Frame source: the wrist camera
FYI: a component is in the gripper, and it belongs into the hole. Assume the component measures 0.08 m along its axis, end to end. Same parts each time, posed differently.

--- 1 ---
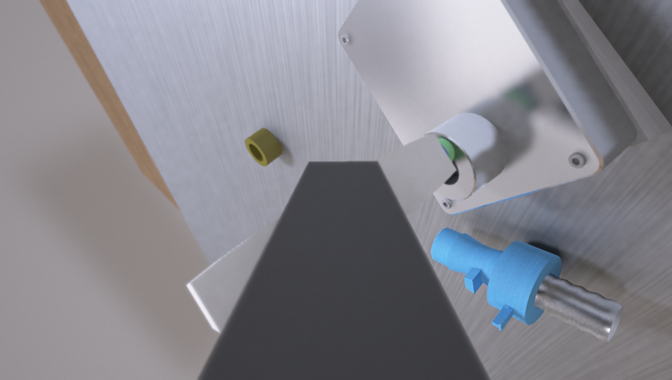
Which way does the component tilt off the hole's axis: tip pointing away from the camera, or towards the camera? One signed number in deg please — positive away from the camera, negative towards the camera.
0
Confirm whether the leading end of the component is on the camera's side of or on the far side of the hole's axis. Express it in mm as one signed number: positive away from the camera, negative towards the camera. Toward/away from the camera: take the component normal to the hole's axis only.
-6
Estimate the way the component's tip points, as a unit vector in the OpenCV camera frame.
[0.77, -0.47, 0.43]
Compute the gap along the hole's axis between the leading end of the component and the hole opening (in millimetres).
0 mm

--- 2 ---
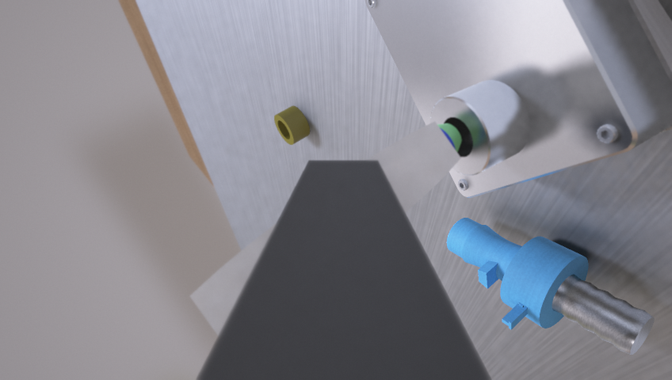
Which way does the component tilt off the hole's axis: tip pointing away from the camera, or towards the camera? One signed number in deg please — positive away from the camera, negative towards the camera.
-4
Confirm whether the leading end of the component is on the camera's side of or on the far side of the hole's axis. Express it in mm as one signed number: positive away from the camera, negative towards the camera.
1
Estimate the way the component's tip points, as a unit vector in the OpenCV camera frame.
[0.78, -0.56, 0.28]
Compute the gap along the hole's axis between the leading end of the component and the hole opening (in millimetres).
1 mm

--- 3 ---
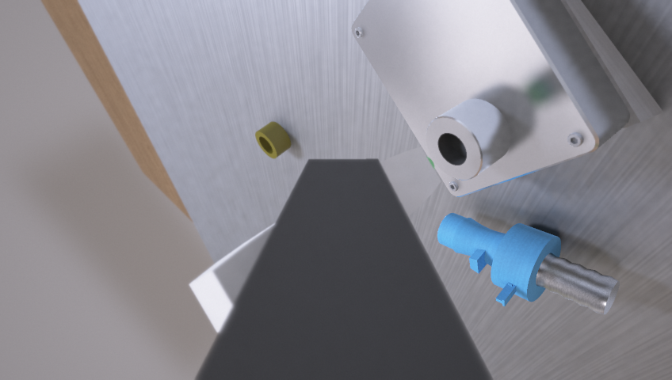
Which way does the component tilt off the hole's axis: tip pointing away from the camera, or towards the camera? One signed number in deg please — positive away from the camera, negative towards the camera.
15
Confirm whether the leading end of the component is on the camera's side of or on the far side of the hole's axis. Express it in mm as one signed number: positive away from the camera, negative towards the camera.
0
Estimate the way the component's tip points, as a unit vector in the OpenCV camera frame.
[0.66, -0.38, 0.65]
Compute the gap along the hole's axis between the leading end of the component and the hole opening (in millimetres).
13 mm
